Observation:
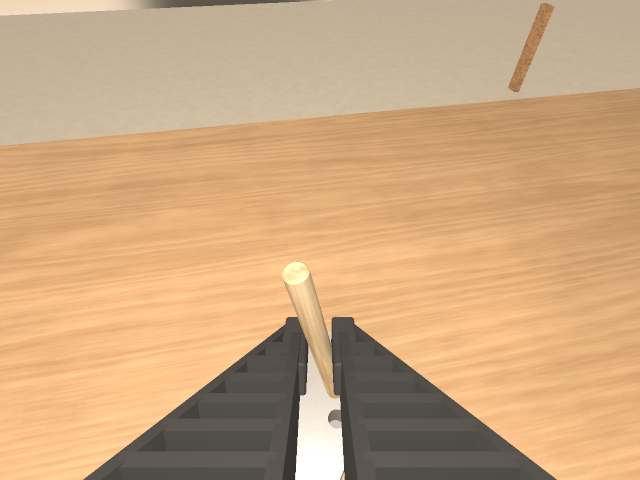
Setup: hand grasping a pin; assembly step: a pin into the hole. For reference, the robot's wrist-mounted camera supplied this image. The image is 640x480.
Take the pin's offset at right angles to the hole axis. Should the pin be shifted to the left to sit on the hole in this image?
No
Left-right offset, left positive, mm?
1.5 mm
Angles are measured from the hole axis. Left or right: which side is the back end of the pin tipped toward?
Left
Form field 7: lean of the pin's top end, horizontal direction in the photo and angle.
Left, 9°
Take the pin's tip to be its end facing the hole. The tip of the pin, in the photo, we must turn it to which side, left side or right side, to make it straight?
left
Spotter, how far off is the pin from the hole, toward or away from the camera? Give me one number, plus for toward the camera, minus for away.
-1.4 mm
